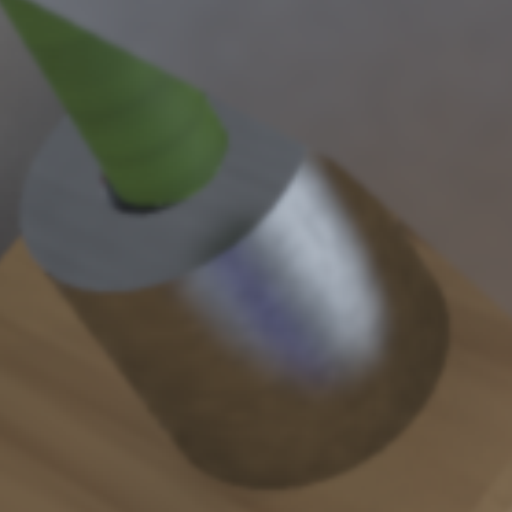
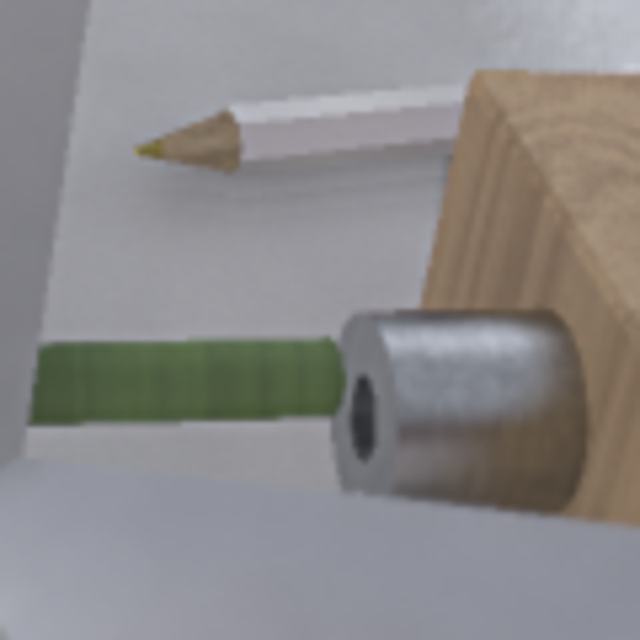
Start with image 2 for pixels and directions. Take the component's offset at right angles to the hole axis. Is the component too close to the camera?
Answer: Yes.
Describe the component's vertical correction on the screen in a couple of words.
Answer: Move it down
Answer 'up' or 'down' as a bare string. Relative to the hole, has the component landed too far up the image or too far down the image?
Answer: up
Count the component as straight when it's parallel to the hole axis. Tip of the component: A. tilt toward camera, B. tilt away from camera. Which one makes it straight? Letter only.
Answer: B
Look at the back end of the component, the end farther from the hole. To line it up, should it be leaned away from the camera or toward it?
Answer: Toward it
